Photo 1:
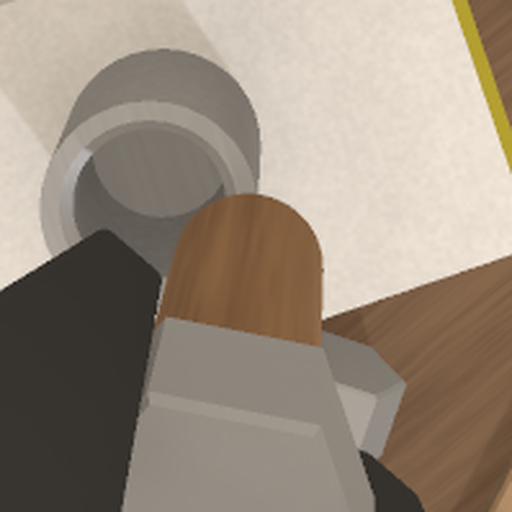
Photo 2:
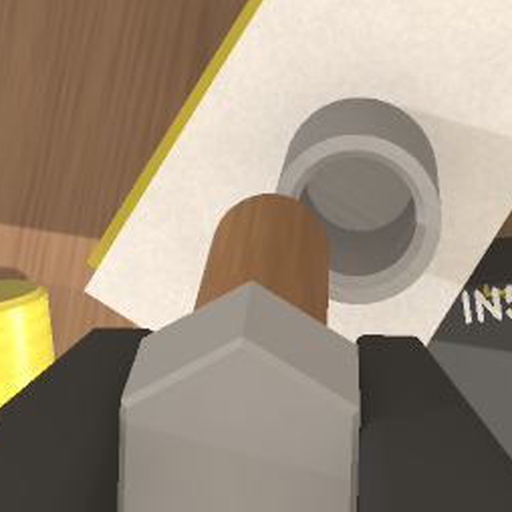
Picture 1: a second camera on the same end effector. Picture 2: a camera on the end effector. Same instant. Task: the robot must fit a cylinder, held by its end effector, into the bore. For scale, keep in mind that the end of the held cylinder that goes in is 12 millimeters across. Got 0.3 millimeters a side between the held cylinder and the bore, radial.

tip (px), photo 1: [248, 268]
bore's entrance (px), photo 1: [148, 208]
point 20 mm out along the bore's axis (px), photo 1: [126, 305]
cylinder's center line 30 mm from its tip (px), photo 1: [222, 434]
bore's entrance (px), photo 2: [356, 219]
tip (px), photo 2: [270, 252]
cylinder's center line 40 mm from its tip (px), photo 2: [243, 438]
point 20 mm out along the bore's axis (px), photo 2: [349, 290]
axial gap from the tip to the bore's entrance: 0.35 cm
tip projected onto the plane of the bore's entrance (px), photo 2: [273, 240]
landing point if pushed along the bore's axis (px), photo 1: [249, 251]
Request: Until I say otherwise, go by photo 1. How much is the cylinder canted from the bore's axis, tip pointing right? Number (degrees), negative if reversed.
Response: 2
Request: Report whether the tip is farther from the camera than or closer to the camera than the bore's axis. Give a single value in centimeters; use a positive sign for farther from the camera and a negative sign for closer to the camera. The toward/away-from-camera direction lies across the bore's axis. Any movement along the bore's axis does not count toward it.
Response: 0.25
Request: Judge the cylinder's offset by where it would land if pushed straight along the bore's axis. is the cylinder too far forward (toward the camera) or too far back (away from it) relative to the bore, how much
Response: too far back, 2.5 mm
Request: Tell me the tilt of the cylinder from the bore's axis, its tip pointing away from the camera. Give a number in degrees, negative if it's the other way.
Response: 1
